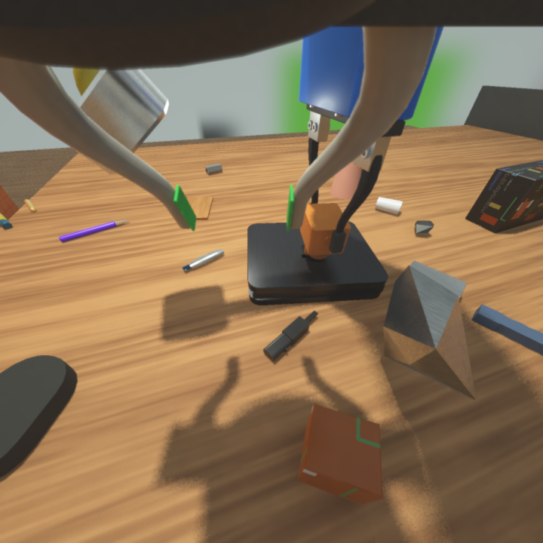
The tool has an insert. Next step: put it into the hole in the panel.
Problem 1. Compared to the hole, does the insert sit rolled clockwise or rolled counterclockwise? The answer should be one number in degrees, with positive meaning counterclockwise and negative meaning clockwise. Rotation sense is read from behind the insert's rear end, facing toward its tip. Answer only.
2
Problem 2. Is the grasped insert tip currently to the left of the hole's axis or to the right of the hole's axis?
Right
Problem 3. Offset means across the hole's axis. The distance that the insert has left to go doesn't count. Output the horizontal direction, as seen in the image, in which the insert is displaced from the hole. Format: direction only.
right
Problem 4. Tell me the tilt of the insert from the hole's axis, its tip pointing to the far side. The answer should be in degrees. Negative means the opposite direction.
4
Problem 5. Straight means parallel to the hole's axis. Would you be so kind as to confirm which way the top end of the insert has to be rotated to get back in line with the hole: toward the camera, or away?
Away
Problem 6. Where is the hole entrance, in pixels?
(315, 255)
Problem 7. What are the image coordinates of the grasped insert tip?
(318, 252)
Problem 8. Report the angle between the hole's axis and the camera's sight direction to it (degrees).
53
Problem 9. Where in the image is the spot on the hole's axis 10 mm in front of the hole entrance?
(317, 246)
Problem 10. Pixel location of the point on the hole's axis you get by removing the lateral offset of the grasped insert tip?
(316, 253)
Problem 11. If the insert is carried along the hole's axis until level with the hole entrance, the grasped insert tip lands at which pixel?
(317, 254)
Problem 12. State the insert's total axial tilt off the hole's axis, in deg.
4
